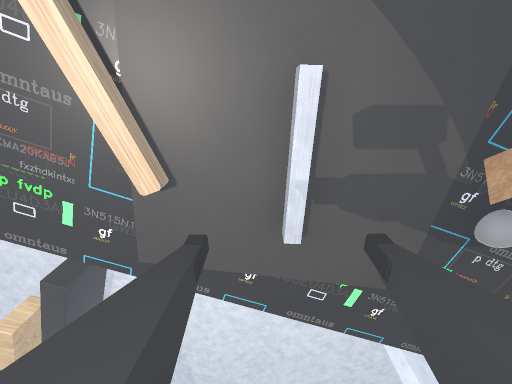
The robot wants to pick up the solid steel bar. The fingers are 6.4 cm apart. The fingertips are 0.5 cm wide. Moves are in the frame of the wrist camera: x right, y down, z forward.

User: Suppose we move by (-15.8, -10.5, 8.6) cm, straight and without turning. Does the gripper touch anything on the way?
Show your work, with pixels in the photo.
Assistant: Path of the gripper's tip: (285, 242) to (72, 86)
Height above the table: 14.4 cm to 2.7 cm
Nothing is in the way.
Answer: No

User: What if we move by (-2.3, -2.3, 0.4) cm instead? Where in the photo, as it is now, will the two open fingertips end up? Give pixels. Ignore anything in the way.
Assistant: (157, 186) and (306, 185)

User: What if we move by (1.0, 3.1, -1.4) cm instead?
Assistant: (229, 338) and (413, 339)

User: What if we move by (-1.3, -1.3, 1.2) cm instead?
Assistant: (186, 209) and (322, 208)

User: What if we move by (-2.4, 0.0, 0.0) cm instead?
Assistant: (150, 242) and (304, 241)

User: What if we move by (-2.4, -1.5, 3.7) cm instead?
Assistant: (180, 202) and (291, 201)

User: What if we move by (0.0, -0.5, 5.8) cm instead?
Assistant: (226, 216) and (322, 215)

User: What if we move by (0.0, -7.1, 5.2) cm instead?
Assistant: (225, 115) and (325, 113)
